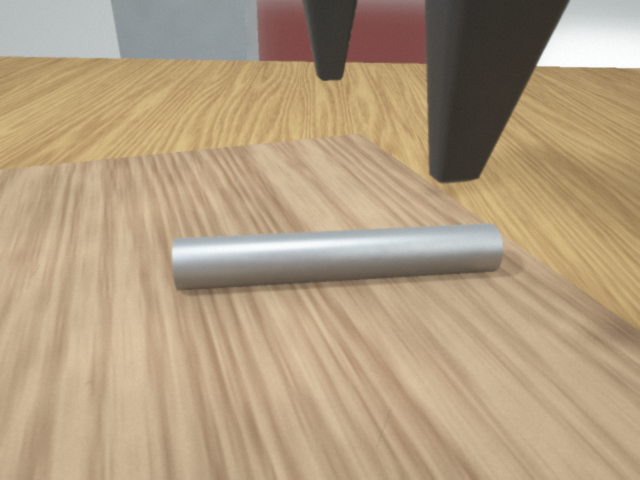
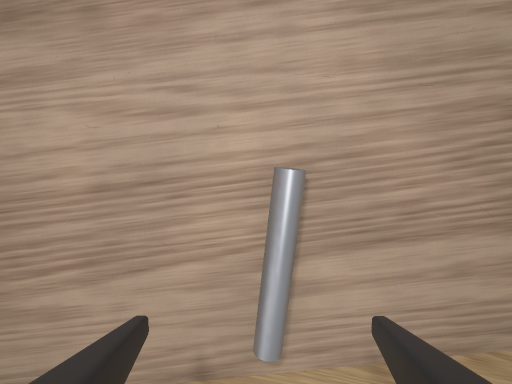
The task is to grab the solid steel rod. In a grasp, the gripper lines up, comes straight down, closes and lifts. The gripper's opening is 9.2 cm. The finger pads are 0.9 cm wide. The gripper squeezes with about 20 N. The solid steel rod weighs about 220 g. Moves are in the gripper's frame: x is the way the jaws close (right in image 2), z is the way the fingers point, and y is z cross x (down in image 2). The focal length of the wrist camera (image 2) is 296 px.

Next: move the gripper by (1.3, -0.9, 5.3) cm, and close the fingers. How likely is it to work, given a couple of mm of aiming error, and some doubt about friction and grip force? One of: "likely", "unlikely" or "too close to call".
likely
